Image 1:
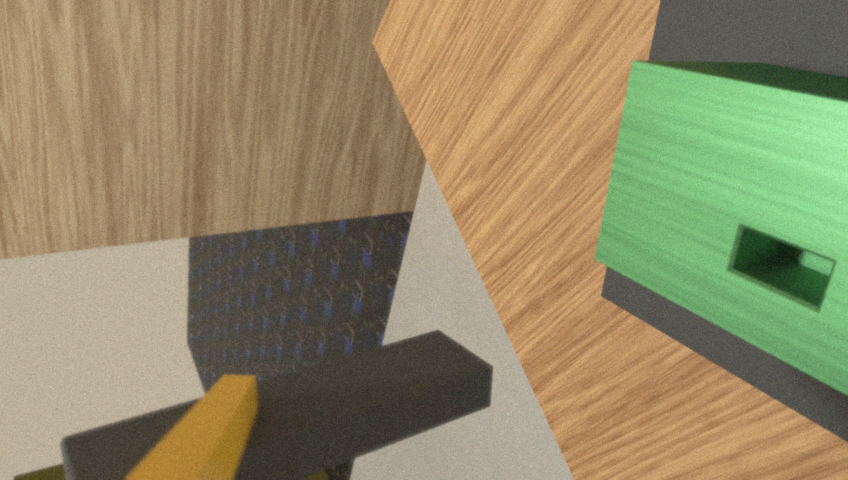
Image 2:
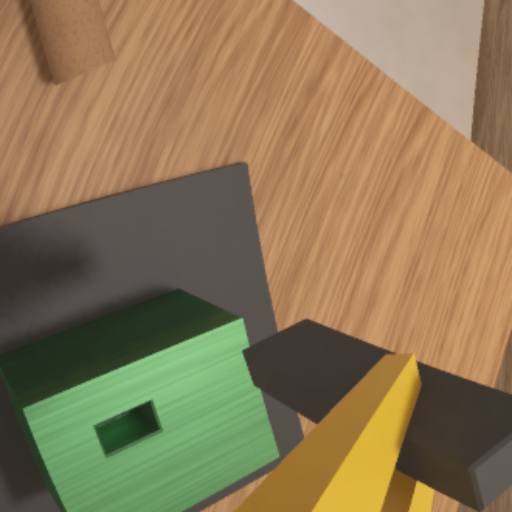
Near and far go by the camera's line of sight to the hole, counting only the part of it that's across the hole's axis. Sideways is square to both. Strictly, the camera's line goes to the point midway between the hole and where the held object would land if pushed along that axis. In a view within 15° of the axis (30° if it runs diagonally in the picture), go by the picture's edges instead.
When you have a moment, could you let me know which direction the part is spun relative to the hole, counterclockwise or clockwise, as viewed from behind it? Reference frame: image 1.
Counterclockwise

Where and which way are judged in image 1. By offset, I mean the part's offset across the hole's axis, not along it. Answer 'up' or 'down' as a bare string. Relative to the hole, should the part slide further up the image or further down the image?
up

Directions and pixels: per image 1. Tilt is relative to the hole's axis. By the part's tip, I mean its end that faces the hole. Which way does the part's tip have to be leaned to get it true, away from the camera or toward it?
Toward

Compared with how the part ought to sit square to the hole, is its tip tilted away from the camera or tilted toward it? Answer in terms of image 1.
Away from the camera

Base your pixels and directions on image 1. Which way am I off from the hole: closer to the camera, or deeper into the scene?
Deeper into the scene.

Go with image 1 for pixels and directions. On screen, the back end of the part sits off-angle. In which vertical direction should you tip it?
Up

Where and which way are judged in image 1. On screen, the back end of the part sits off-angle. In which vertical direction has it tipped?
Down

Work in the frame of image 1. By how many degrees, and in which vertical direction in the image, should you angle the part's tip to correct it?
3° down
